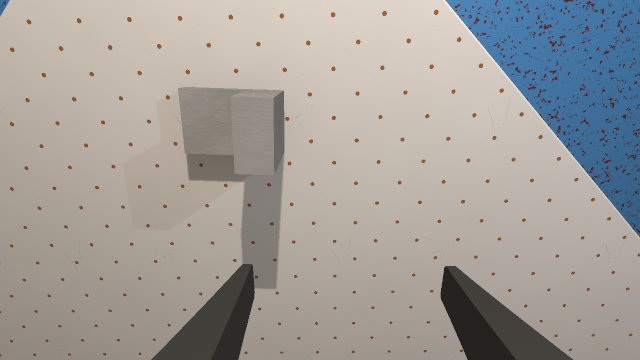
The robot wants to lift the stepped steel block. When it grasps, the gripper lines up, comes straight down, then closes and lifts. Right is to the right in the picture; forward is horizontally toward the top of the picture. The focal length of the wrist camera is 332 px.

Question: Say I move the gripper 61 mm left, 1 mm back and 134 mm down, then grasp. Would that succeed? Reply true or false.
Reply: false

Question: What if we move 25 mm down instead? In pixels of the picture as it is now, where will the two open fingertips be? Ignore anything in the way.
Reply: (263, 250) and (426, 251)

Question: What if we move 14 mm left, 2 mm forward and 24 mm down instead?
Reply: (234, 247) and (399, 249)

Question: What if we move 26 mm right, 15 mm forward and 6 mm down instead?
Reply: (311, 243) and (498, 244)
